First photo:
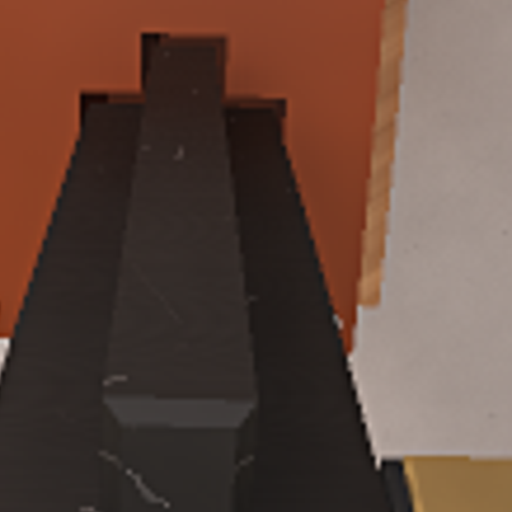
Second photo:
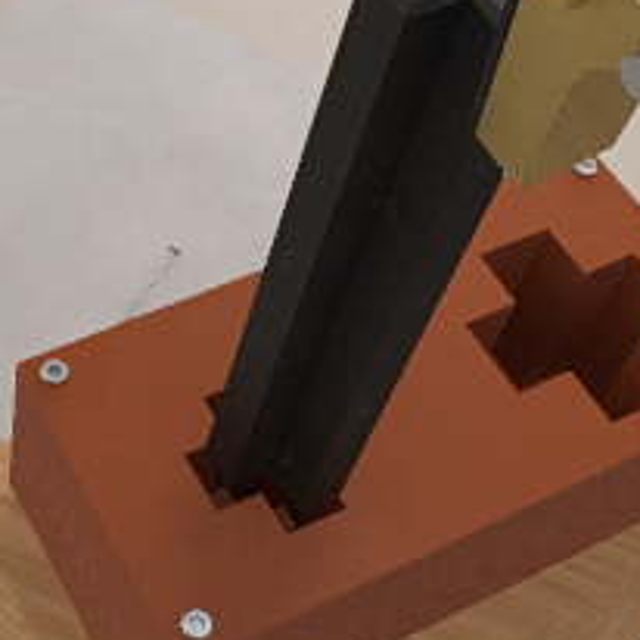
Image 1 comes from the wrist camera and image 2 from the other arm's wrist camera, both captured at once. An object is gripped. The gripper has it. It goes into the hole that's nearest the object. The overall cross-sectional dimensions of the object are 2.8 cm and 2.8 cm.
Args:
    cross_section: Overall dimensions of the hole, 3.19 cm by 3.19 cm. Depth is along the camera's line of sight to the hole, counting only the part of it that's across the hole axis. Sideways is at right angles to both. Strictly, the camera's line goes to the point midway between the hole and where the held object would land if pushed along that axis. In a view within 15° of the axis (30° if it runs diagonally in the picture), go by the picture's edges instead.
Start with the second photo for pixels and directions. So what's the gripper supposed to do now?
It's lined up and straight, so guide it straight in.
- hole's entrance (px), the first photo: [181, 134]
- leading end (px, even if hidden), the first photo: [181, 131]
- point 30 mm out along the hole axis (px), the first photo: [171, 186]
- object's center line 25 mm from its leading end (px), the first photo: [180, 174]
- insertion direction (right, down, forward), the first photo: [0.05, -0.53, 0.85]
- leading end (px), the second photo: [280, 442]
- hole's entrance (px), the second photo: [273, 451]
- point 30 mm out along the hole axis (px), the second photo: [302, 365]
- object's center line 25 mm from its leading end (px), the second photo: [308, 375]
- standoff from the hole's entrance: 2.6 mm
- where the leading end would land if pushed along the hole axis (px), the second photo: [277, 449]
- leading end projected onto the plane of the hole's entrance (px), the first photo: [181, 127]
